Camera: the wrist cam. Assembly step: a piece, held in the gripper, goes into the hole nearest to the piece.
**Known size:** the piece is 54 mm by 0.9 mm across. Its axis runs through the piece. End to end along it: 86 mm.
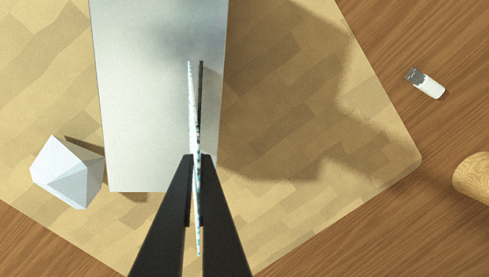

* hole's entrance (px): [199, 106]
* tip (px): [189, 106]
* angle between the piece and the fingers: 6°
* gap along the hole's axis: 3.0 mm
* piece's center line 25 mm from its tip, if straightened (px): [188, 123]
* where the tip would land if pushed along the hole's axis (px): [189, 104]
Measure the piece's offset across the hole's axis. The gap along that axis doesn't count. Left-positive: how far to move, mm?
-5.7 mm
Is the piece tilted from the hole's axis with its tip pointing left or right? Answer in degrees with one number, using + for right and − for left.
-4
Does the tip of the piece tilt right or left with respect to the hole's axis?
left
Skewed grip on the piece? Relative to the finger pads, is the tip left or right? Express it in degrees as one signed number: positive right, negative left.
-5
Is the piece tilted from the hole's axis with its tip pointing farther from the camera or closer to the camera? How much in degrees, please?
3° closer
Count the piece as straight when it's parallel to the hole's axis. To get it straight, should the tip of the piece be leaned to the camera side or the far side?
Lean it 3° to the far side.
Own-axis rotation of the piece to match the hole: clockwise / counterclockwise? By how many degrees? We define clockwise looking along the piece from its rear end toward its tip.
2° clockwise
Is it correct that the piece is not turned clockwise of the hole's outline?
Yes
